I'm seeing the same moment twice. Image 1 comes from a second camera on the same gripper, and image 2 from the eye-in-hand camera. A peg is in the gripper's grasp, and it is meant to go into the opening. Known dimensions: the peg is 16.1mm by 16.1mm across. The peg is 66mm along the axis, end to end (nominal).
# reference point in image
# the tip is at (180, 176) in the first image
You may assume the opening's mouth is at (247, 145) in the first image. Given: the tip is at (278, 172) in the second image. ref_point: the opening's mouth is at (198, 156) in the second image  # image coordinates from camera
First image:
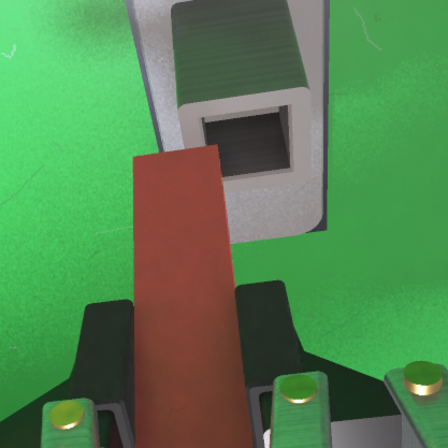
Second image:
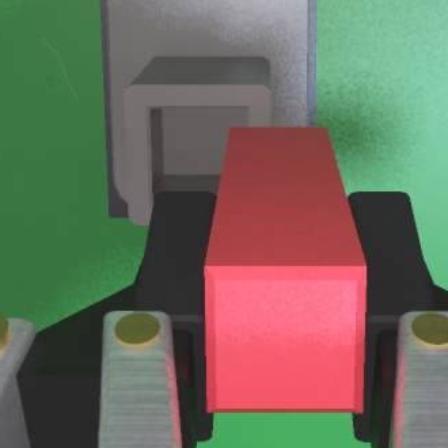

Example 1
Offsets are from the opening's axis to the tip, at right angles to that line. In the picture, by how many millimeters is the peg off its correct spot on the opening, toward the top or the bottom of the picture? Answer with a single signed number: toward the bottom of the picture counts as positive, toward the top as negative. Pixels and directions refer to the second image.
+1 mm
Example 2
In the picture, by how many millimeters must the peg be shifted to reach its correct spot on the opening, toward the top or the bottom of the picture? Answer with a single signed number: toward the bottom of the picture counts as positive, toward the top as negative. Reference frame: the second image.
-1 mm
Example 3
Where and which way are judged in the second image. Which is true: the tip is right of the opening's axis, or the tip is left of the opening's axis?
right
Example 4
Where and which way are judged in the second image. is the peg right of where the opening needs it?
yes
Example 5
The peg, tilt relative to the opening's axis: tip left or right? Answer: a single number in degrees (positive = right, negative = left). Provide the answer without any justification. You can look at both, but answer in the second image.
0
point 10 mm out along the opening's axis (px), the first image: (253, 180)
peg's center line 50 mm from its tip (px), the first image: (196, 404)
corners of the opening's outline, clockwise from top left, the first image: (201, 119), (288, 107), (290, 170), (211, 181)
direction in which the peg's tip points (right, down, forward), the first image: [-0.04, -0.77, 0.64]
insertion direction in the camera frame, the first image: [-0.04, -0.77, 0.64]
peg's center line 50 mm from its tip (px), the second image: (282, 284)
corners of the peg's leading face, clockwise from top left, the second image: (236, 132), (320, 132), (318, 211), (237, 211)
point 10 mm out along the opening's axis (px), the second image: (194, 171)
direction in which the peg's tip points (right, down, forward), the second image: [0.00, -0.24, 0.97]
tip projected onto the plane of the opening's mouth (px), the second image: (277, 161)
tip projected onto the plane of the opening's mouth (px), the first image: (179, 152)
